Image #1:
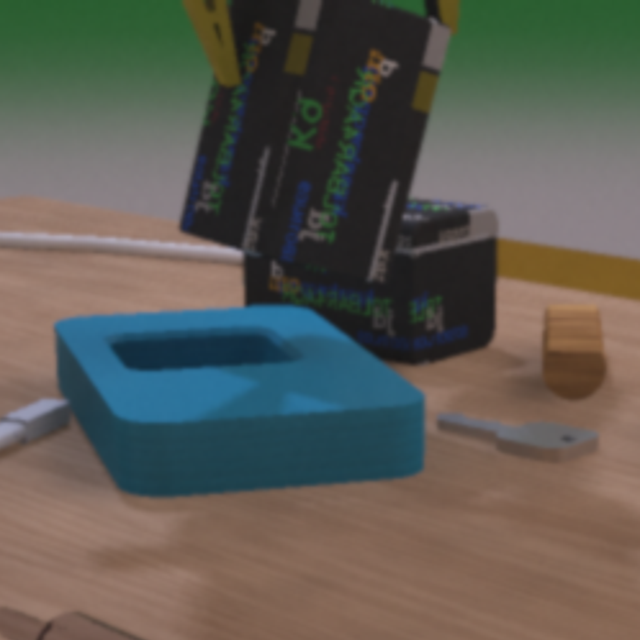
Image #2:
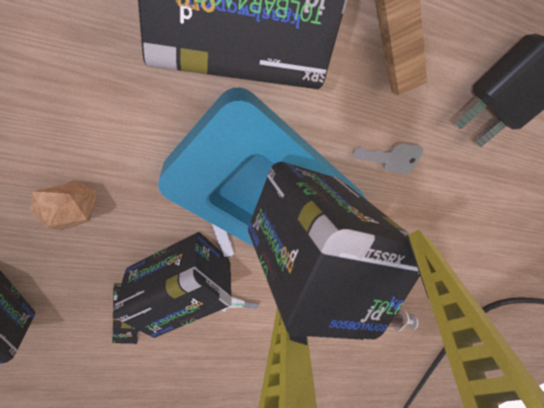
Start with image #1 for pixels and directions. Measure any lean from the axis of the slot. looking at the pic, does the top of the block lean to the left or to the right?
right
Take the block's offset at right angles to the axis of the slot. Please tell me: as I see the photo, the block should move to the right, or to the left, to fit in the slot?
To the left
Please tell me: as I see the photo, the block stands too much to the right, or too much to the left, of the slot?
Too much to the right
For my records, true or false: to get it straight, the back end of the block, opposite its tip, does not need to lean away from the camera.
True
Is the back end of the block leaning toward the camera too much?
No
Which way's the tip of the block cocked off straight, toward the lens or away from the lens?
Toward
